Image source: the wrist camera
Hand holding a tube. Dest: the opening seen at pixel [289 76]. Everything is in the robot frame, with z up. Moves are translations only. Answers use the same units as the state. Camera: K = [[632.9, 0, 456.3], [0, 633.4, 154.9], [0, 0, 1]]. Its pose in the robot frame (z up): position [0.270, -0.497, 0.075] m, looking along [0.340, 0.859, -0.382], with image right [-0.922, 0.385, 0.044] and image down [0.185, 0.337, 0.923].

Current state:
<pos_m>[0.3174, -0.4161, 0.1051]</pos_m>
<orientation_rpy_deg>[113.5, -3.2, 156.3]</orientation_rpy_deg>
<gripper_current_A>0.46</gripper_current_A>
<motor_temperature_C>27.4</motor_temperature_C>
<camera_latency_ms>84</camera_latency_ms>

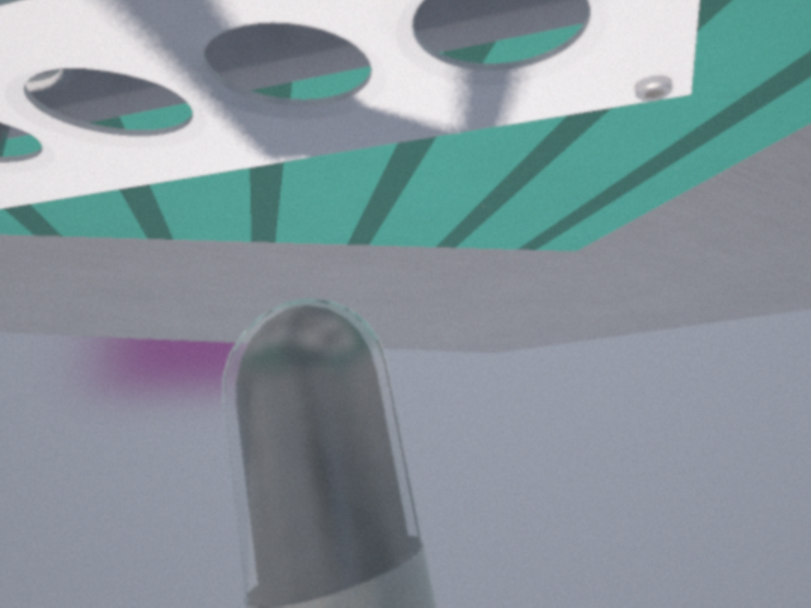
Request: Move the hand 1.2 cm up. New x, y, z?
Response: [0.3174, -0.4161, 0.1171]
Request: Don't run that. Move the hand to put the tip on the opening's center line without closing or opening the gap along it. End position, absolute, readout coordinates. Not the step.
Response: [0.3116, -0.4278, 0.1051]
